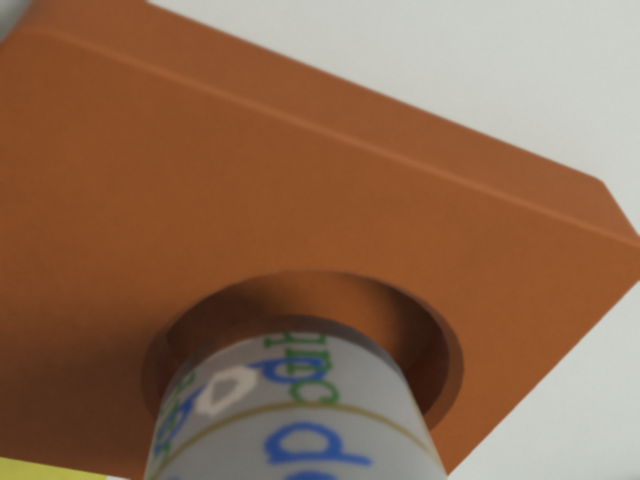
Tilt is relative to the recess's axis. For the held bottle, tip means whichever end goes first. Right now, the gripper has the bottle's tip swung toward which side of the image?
Left
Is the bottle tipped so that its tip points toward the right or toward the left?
Its tip points toward the left.
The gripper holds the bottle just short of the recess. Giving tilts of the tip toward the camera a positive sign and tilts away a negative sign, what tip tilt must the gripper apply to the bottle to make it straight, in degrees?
+21.1°
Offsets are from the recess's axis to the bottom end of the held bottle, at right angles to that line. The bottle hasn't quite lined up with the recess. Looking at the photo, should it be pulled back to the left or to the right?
It should be pulled back to the right.
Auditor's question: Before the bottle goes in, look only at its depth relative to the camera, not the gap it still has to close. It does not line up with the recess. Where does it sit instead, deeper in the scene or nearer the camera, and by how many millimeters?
Nearer the camera, 1.0 mm
